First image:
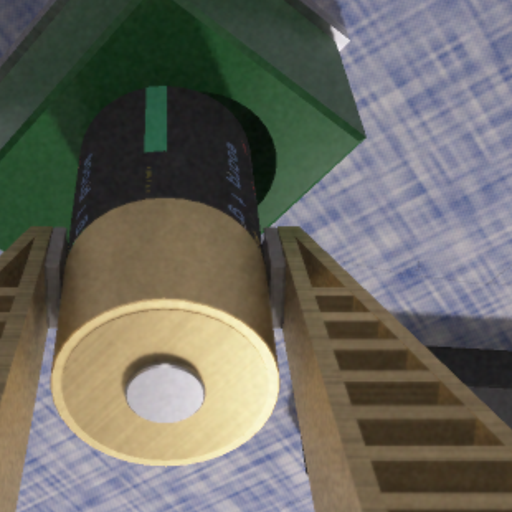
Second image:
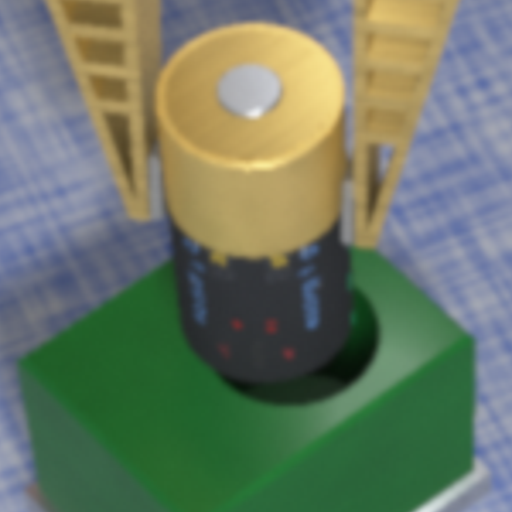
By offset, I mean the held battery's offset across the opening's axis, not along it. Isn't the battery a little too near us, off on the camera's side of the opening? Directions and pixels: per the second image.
No
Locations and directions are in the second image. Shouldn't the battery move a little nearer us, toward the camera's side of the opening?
Yes
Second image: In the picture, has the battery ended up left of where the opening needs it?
Yes
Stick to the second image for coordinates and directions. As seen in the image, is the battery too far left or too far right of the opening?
Too far left
